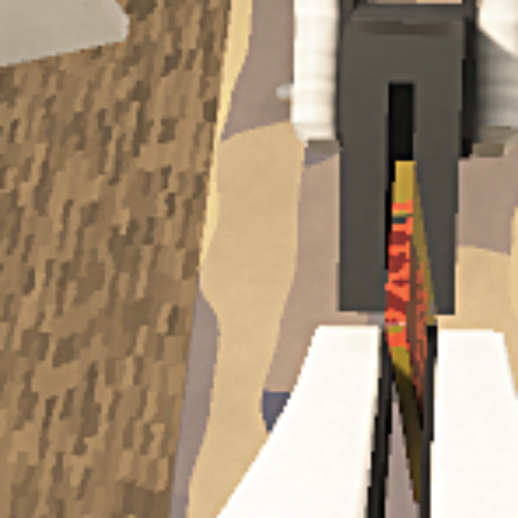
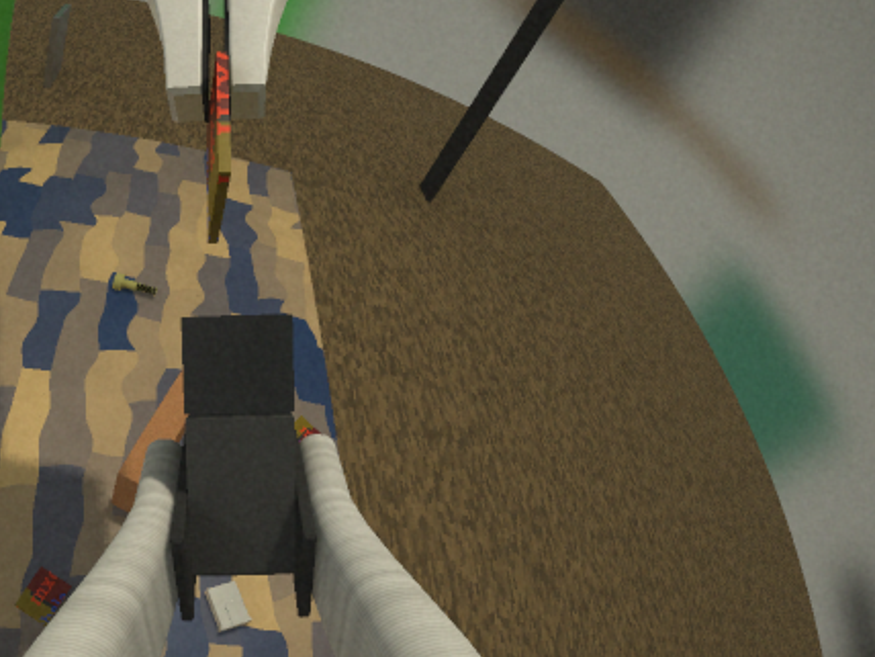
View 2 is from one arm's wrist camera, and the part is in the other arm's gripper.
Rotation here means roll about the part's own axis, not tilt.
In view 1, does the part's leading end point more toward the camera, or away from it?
Away
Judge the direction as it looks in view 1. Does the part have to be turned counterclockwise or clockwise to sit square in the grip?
Clockwise
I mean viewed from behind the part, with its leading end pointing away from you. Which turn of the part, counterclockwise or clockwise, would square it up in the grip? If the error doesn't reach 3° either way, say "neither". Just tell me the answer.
Clockwise
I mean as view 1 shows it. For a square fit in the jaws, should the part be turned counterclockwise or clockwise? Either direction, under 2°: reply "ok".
Clockwise
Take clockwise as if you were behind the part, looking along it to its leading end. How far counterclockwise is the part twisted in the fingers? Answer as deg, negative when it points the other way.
8
